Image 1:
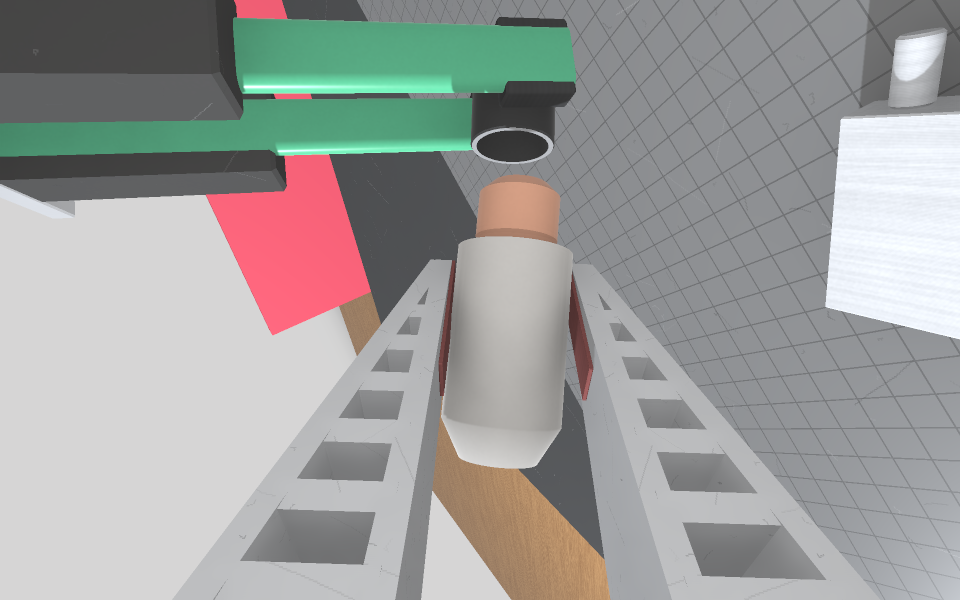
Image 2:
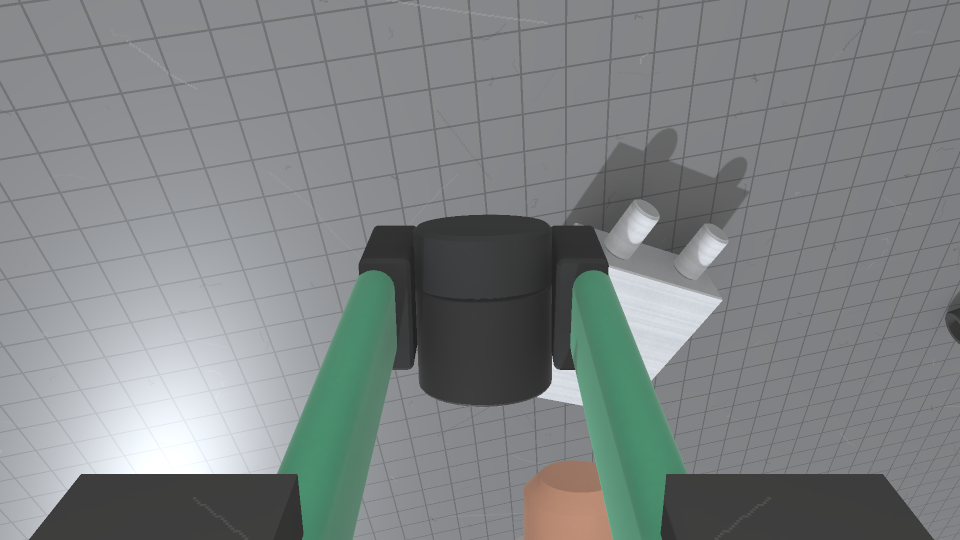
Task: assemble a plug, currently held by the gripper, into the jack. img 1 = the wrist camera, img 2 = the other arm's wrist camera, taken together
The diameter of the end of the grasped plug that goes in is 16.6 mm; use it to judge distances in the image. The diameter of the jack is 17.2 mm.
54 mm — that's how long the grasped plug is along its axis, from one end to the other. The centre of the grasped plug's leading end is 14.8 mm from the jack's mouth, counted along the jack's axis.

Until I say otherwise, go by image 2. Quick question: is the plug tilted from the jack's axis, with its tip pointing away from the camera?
yes
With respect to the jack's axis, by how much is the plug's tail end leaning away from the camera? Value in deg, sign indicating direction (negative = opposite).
-3
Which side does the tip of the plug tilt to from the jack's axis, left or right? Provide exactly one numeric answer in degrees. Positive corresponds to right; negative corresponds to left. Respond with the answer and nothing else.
0
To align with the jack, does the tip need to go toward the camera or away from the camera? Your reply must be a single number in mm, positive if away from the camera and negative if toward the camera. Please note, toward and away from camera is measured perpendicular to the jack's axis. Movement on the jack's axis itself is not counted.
0.9
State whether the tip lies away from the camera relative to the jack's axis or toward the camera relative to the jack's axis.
toward
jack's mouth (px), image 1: (512, 147)
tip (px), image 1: (520, 185)
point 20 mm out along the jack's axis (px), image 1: (510, 228)
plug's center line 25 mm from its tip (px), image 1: (510, 305)
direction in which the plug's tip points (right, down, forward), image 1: [0.09, -0.99, 0.15]
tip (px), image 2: (577, 475)
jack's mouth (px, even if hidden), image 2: (485, 381)
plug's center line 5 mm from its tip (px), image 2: (577, 506)
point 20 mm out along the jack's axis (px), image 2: (487, 502)
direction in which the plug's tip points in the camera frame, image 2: [-0.01, -0.99, -0.15]
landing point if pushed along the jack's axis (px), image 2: (578, 384)
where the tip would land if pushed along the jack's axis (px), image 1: (522, 118)
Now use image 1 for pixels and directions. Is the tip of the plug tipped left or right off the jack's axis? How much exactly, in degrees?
4° right
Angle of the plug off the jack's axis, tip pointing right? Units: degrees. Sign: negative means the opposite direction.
4
